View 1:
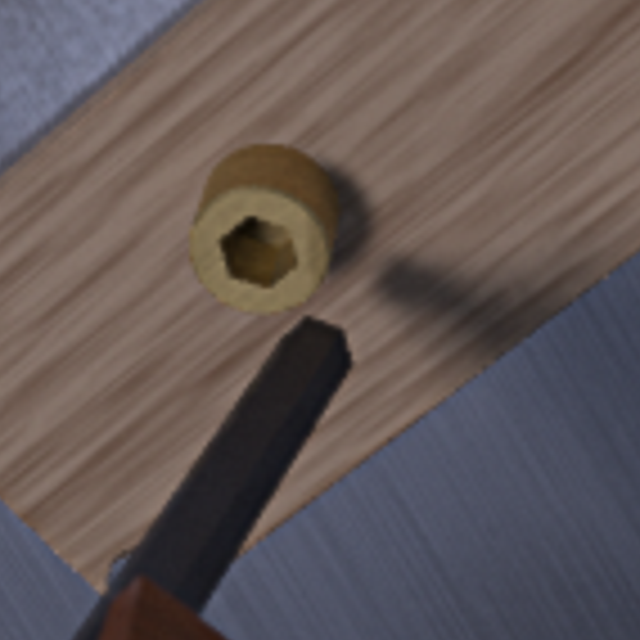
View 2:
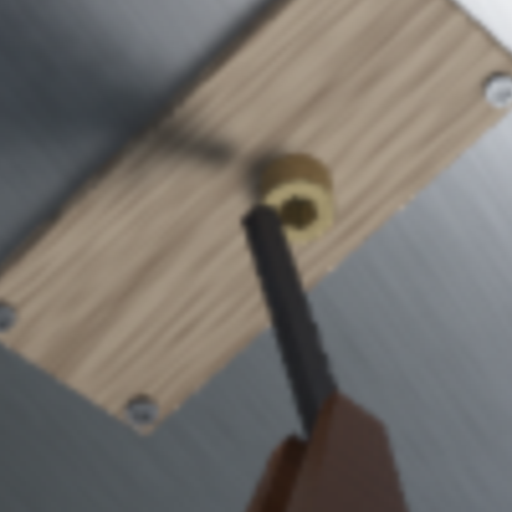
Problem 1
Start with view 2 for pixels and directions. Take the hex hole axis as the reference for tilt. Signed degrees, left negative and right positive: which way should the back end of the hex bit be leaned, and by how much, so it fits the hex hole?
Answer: -11°
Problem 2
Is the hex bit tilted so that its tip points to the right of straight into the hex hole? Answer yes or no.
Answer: no
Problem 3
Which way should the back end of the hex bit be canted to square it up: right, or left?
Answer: It should be canted left.
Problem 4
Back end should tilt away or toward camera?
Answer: toward
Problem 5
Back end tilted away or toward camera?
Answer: away
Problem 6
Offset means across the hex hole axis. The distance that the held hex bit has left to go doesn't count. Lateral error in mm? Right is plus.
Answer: -6.7 mm
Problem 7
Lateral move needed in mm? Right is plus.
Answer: 6.7 mm
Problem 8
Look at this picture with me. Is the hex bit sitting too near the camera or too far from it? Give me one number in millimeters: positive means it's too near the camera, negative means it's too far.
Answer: +5.0 mm
